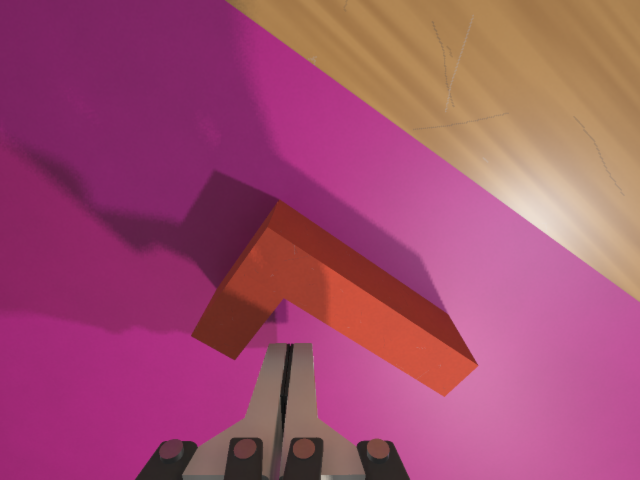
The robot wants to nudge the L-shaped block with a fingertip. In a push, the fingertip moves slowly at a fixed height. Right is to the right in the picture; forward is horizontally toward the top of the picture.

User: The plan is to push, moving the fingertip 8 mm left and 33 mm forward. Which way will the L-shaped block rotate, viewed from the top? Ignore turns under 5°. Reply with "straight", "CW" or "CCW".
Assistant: CW
